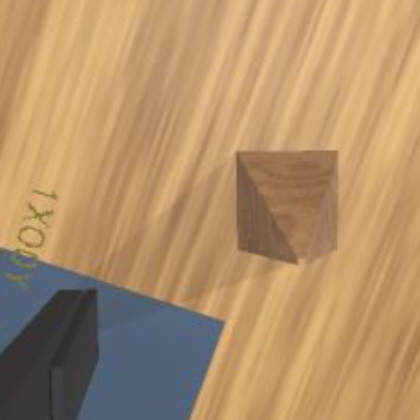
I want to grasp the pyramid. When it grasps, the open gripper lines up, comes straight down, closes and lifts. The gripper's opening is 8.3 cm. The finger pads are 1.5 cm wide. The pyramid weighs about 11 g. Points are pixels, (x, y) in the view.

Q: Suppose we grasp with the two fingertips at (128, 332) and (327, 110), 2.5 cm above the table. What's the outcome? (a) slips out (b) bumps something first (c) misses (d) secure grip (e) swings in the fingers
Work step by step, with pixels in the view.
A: Way in: clear.
The fingers overlap it by 1.1 cm from their tips.
They meet a corner or a slope.
That's too steep for friction to hold.
Answer: a
